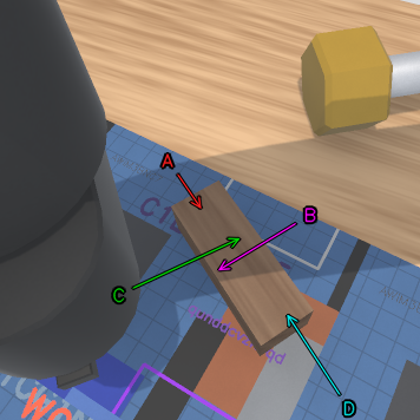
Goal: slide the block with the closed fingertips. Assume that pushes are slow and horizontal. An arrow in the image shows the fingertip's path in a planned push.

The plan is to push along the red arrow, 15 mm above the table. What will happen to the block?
It slides along with almost no turn.
